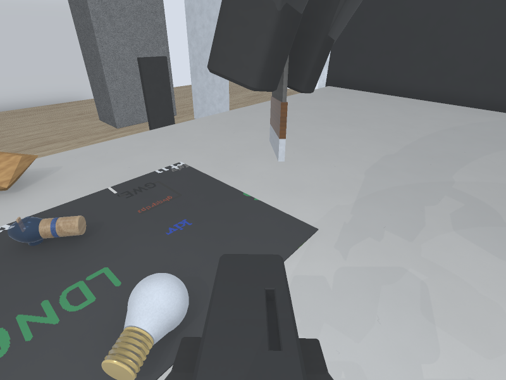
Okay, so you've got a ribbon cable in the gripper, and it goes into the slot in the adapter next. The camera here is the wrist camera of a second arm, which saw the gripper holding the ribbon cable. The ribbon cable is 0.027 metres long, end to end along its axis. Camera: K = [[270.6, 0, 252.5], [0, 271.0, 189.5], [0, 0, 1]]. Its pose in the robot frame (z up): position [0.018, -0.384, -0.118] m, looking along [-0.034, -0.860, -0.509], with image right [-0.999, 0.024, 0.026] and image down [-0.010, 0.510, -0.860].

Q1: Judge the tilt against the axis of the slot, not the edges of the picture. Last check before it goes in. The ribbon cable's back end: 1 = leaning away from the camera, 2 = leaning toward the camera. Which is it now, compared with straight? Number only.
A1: 2
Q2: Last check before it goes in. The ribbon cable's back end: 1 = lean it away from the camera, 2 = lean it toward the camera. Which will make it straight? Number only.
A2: 1
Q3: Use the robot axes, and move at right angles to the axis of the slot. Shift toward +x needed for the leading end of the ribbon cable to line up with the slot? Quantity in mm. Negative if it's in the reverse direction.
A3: -0.1
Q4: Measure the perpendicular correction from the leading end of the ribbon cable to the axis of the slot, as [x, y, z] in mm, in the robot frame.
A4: [-0.1, 4.2, 1.0]
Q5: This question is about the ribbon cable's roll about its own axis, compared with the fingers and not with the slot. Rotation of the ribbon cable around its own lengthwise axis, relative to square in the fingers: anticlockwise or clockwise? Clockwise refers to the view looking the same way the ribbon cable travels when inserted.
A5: Anticlockwise
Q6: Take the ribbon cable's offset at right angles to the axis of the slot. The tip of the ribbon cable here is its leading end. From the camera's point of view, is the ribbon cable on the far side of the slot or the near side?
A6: The far side
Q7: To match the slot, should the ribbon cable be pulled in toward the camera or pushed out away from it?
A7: Pulled in
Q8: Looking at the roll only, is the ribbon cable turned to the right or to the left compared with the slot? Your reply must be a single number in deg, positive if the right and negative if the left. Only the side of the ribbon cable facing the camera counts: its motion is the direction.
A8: 2
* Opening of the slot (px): [272, 314]
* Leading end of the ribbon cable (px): [275, 149]
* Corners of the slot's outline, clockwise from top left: [265, 288], [274, 288], [281, 349], [269, 349]
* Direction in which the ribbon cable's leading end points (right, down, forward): [-0.01, 0.93, 0.37]
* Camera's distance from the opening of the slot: 6.9 cm
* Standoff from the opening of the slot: 37.6 mm
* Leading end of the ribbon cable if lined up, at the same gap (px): [278, 153]
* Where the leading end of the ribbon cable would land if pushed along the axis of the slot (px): [270, 301]
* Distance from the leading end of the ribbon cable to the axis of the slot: 4.3 mm
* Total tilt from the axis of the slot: 5°
